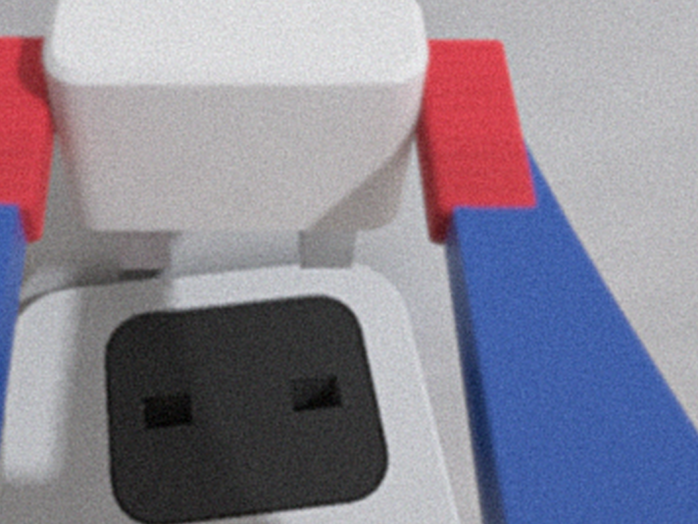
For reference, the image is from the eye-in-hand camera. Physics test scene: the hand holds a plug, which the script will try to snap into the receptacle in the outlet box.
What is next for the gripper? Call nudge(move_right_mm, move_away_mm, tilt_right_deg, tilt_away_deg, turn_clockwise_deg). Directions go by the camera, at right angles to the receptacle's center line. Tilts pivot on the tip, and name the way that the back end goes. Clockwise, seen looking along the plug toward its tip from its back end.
nudge(1.2, -0.9, 0, 0, -7)
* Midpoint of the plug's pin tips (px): (235, 256)
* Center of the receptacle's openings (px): (242, 401)
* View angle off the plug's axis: 31°
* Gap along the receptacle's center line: 39 mm
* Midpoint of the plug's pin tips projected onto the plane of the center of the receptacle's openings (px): (234, 396)
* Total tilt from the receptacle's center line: 1°
